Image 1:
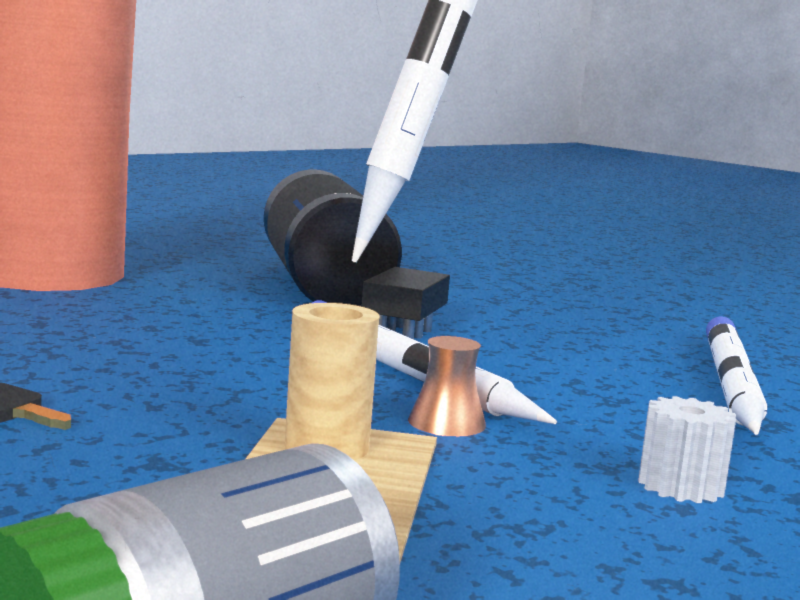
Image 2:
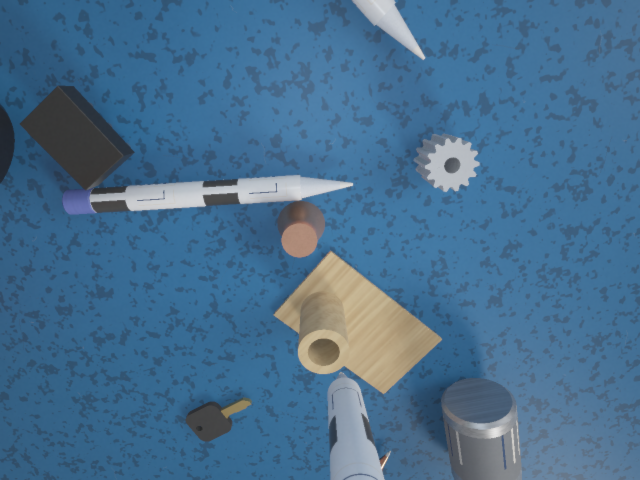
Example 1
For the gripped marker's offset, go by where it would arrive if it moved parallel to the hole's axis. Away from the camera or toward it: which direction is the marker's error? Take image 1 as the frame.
Toward the camera.
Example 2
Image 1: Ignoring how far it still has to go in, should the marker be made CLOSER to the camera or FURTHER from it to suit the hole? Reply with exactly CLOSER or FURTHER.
FURTHER
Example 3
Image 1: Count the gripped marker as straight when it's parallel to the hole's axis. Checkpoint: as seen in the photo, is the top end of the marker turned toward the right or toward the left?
right
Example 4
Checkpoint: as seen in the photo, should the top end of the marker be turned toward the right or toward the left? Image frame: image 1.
left
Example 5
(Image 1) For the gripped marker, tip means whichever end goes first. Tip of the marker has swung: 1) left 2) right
1
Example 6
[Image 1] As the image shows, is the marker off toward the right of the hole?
Yes
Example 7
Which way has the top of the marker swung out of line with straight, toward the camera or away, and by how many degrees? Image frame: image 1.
Away from the camera, 11°
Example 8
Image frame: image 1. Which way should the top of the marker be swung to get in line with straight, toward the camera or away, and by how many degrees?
Toward the camera, 11°
